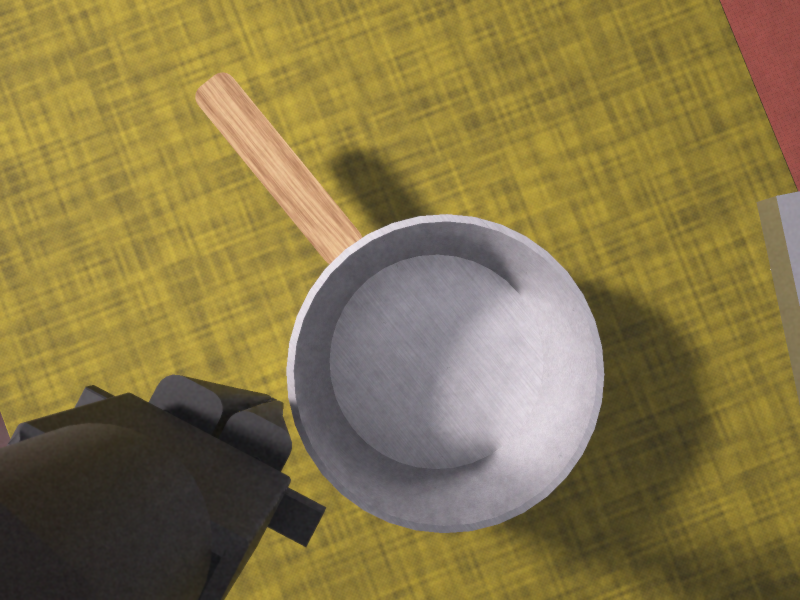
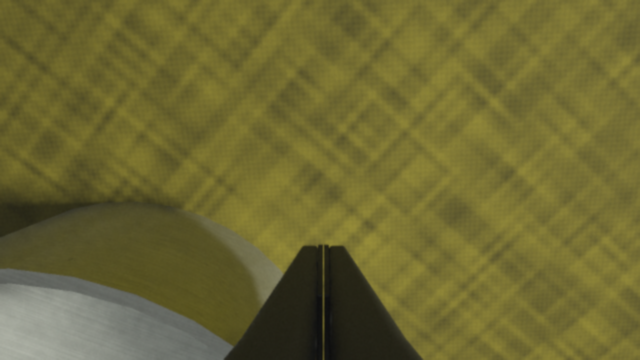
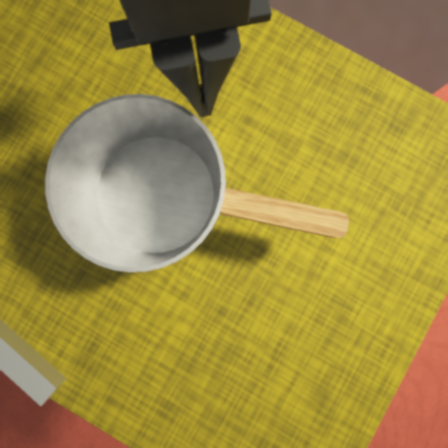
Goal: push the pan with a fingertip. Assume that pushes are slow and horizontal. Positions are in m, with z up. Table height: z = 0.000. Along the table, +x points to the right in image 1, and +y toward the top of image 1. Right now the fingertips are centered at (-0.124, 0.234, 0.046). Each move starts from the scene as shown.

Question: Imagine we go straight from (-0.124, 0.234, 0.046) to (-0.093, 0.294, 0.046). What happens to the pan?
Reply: It slides, and turns clockwise by about 25° (seen from above).

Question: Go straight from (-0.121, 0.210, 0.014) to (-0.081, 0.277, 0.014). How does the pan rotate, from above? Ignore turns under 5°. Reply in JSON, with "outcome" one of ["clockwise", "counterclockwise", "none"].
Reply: {"outcome": "clockwise"}

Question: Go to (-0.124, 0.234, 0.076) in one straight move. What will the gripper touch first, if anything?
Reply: Nothing

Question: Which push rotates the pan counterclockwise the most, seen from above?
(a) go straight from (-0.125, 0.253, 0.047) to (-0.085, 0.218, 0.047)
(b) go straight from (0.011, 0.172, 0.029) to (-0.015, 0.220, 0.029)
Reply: (a)

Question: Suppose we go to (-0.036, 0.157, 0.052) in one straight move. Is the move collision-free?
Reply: No

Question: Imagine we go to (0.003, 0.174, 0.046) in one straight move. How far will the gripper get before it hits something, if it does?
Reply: About 0.006 m

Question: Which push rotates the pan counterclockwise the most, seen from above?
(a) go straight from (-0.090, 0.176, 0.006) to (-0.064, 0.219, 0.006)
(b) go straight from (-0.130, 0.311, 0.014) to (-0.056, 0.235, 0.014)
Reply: (b)

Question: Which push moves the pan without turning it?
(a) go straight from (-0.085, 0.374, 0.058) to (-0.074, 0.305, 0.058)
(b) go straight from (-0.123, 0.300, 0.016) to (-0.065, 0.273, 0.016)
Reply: (b)
